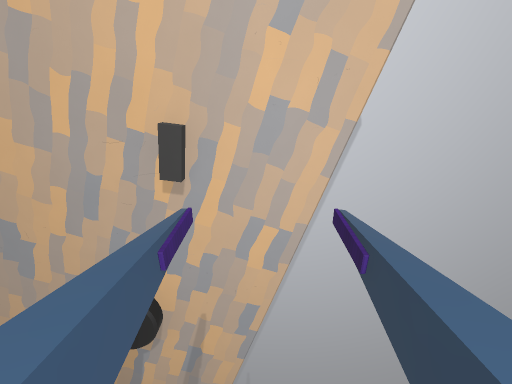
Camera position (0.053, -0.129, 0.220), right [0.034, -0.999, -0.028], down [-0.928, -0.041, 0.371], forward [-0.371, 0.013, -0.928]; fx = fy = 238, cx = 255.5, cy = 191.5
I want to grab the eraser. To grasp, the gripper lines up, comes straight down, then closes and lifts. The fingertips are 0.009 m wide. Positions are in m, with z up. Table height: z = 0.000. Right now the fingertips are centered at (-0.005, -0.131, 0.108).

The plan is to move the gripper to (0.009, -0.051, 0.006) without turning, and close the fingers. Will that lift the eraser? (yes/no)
yes

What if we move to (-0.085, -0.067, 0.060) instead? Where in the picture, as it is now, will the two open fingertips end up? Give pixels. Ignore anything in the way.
(138, 270) and (225, 271)

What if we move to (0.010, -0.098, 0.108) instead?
(126, 186) and (271, 187)

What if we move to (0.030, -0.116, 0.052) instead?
(190, 132) and (296, 132)

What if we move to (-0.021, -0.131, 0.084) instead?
(204, 220) and (318, 221)

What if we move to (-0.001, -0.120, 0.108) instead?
(171, 207) and (312, 208)

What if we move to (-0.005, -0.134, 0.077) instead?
(210, 192) and (325, 193)

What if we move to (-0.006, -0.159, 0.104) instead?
(246, 215) and (383, 217)

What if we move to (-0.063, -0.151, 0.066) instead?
(237, 256) and (332, 258)
